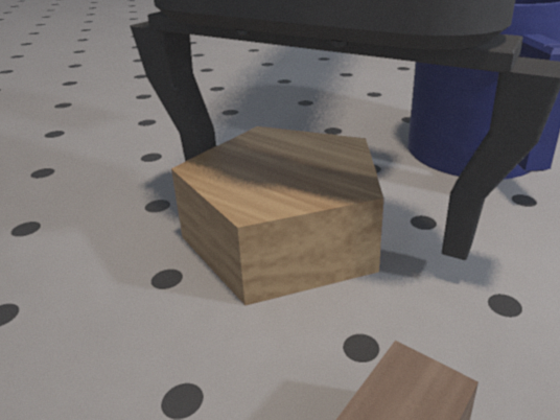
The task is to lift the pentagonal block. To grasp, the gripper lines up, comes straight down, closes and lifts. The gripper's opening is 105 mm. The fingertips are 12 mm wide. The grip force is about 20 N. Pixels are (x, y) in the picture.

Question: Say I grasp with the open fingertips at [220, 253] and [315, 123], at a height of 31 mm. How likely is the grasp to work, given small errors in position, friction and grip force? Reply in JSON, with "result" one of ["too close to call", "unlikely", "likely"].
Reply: {"result": "too close to call"}
